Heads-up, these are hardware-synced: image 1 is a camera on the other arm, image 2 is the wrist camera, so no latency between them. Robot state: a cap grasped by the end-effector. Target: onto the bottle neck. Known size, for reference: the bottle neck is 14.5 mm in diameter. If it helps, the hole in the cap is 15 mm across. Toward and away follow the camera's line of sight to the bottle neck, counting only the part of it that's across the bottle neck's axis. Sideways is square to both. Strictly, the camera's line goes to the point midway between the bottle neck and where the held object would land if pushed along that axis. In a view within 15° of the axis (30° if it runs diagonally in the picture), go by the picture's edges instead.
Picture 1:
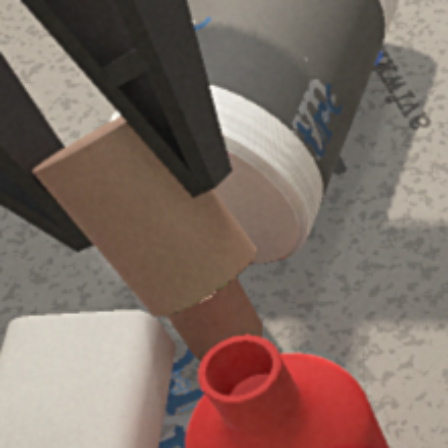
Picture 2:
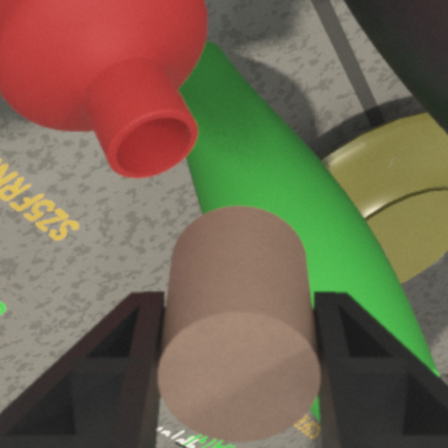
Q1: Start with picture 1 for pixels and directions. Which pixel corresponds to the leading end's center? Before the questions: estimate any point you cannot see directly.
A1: (205, 282)

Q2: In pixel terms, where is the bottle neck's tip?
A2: (239, 367)

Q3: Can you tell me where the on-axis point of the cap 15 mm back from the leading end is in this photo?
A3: (140, 197)

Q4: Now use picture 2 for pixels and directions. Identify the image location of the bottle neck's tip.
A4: (154, 146)

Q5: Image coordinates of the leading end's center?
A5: (239, 264)

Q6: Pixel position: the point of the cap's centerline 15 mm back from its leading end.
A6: (239, 328)

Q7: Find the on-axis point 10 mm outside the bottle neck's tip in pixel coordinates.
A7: (178, 195)

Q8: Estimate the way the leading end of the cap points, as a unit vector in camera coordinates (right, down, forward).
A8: [0.00, -0.45, 0.89]

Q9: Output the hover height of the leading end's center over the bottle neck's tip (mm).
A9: 24.1

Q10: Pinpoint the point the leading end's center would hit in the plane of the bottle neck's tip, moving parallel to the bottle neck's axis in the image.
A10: (174, 140)

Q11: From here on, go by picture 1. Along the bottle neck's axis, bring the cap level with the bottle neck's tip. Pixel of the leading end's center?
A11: (257, 367)

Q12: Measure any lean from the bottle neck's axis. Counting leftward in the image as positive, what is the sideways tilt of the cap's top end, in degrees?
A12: 6°

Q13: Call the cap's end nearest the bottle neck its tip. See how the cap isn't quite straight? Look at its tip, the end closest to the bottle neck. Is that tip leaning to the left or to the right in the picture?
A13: Right

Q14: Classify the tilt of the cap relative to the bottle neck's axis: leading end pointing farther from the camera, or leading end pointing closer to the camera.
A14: closer

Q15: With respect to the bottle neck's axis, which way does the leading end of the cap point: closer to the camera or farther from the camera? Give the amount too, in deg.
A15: 34° closer
